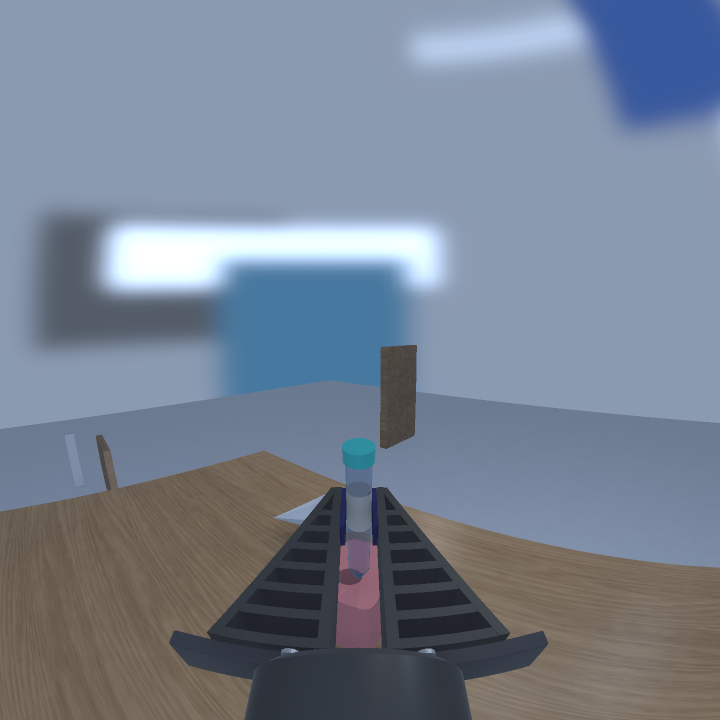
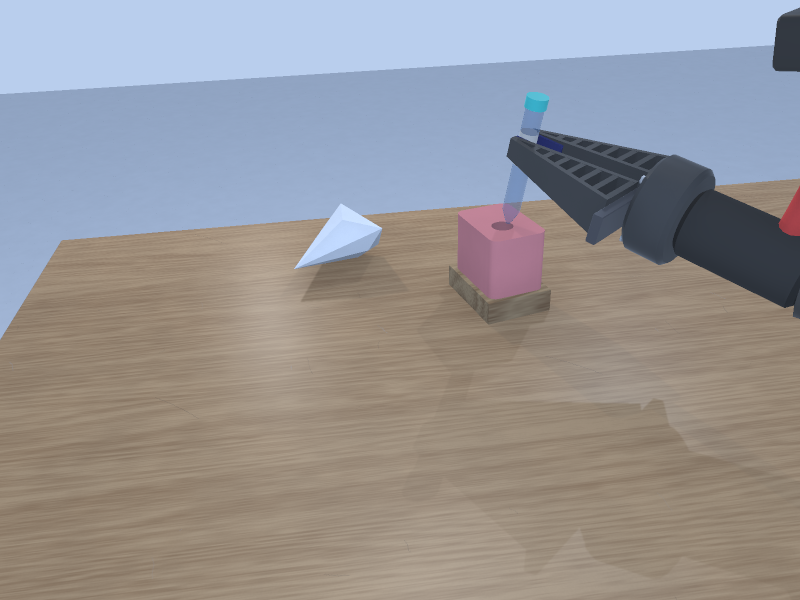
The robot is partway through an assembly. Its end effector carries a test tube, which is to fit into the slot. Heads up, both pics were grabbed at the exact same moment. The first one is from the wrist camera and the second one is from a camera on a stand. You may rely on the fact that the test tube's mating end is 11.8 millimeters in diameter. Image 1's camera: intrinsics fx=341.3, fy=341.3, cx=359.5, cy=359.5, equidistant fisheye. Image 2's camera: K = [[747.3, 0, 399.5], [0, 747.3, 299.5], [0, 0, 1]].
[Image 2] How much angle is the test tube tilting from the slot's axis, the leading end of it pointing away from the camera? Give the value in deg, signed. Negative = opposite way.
7
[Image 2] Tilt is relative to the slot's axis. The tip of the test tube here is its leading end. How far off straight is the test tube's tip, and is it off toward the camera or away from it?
7°, away from the camera
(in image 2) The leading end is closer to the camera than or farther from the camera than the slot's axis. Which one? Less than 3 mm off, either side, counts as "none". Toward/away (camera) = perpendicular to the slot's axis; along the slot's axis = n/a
farther
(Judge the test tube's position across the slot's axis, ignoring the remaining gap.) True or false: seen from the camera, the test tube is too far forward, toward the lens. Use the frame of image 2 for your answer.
False
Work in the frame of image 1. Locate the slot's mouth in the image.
(349, 576)
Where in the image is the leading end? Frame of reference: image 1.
(359, 576)
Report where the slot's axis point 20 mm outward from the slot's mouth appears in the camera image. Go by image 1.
(348, 550)
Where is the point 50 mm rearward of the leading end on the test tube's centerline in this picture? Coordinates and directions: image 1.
(359, 515)
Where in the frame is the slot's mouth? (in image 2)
(502, 226)
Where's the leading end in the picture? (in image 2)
(507, 222)
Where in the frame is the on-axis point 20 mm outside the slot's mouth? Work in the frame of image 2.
(503, 198)
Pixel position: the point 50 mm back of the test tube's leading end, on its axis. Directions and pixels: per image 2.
(523, 156)
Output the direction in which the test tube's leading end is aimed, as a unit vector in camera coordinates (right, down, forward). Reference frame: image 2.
[-0.12, 0.79, 0.60]
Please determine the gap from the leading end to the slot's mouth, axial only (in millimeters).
0.4 mm
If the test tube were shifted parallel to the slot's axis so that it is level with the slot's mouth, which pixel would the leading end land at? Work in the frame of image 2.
(507, 223)
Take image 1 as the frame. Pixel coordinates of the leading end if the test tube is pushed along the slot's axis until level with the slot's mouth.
(359, 577)
